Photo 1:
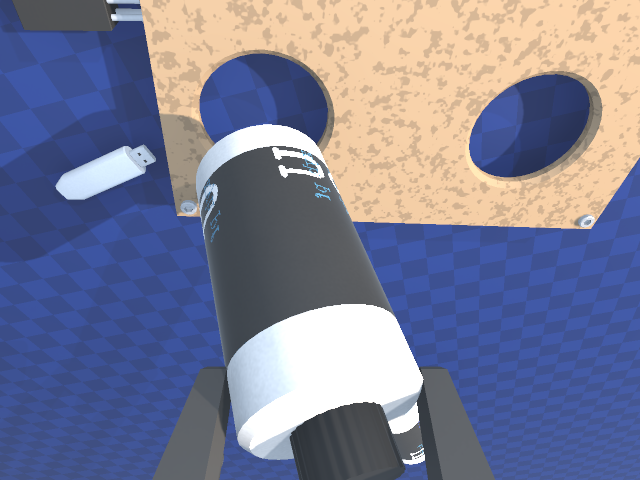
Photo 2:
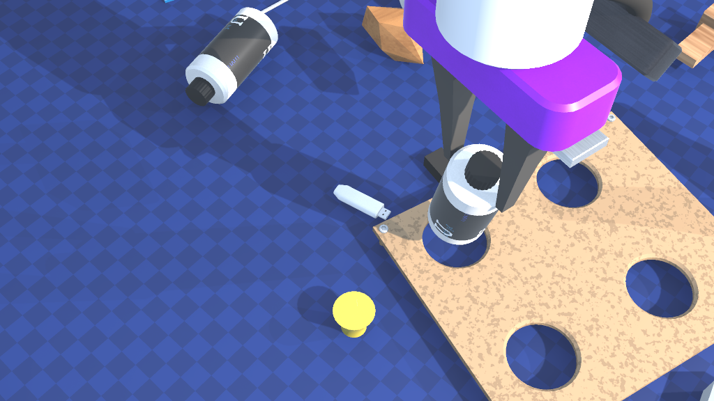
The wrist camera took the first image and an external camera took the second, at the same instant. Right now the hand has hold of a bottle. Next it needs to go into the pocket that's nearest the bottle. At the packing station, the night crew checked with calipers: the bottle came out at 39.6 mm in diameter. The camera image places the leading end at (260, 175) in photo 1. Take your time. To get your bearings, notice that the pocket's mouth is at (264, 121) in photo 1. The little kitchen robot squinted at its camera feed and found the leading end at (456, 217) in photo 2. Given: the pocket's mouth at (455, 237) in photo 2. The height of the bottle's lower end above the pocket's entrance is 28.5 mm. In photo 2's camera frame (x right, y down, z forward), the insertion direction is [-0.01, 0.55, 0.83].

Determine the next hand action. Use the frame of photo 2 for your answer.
Tilt the bottle's tail end 6° left and 13° away from the camera, pivoting on its leading end. Then slide it straight in.

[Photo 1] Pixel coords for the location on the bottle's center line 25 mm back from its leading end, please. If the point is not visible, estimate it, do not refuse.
(278, 234)

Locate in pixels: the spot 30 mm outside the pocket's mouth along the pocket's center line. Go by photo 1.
(260, 171)

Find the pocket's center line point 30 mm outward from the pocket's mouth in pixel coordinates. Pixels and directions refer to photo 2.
(460, 214)

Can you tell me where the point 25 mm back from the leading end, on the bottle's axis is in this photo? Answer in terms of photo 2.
(463, 204)

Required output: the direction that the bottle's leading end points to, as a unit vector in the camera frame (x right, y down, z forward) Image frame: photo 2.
[-0.06, 0.33, 0.94]

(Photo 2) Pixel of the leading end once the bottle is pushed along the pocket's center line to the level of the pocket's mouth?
(452, 239)

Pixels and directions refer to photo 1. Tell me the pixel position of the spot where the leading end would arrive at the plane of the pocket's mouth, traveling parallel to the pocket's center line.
(264, 127)

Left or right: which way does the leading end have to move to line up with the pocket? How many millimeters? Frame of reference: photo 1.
left, 0.3 mm
